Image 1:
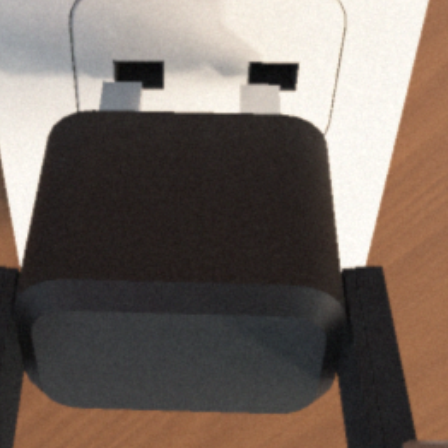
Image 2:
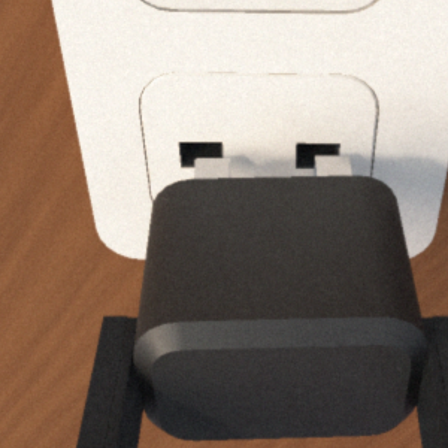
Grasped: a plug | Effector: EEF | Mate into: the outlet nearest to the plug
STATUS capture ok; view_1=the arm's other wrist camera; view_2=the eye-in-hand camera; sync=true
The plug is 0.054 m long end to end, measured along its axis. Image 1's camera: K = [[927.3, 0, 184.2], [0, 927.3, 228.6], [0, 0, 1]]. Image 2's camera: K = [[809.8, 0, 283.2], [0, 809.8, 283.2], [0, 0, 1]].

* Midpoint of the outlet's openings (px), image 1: [205, 76]
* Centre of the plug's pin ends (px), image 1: [190, 91]
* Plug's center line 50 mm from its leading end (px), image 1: [179, 340]
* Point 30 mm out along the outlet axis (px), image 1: [209, 206]
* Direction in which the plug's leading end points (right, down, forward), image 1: [0.03, -0.73, 0.68]
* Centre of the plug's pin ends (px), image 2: [272, 164]
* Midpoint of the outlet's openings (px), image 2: [259, 155]
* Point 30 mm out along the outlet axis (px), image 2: [255, 263]
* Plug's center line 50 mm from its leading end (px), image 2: [280, 374]
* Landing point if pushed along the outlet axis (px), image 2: [272, 153]
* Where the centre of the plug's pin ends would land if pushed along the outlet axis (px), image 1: [190, 78]

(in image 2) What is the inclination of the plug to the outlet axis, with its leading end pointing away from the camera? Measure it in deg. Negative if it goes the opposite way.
0

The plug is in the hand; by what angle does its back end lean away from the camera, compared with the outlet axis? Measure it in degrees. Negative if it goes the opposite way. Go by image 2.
0

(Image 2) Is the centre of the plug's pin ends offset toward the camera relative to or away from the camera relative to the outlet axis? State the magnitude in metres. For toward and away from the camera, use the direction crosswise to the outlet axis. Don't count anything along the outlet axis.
Toward, 0.0005 m

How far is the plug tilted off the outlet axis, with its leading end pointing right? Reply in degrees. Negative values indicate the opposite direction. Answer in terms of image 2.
-2

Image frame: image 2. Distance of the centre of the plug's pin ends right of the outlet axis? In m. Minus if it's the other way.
0.0025

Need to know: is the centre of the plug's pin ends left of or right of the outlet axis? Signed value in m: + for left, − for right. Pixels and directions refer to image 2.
-0.0025
